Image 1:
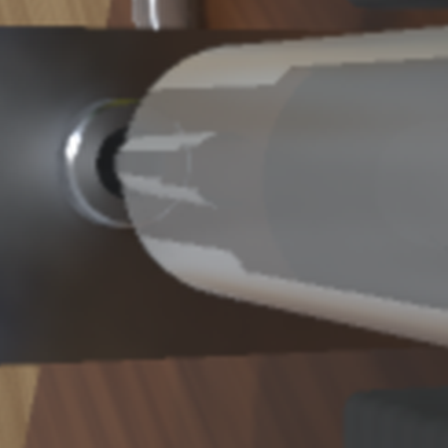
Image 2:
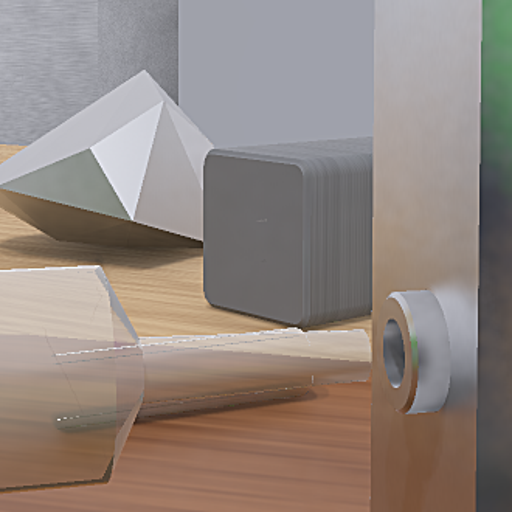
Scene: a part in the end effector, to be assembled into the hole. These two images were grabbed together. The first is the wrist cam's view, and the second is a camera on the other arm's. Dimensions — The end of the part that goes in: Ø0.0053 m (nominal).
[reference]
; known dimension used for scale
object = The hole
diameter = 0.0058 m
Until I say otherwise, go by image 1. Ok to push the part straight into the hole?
Yes. It's lined up and straight, so guide it straight in.

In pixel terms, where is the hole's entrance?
(131, 163)

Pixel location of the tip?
(141, 164)

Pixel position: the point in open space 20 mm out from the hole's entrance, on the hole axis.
(218, 169)

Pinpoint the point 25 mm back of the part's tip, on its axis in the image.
(257, 171)

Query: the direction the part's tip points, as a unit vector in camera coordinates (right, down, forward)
[-0.37, 0.00, 0.93]

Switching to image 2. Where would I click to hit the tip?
(363, 355)

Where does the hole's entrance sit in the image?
(393, 353)

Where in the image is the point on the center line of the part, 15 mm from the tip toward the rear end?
(188, 367)

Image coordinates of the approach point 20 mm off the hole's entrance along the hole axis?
(159, 369)

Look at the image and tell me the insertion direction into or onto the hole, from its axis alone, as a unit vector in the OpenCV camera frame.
[0.95, -0.01, 0.31]

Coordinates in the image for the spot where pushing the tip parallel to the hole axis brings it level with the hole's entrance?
(393, 353)

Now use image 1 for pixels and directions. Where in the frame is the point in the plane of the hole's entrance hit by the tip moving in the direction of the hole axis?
(131, 163)
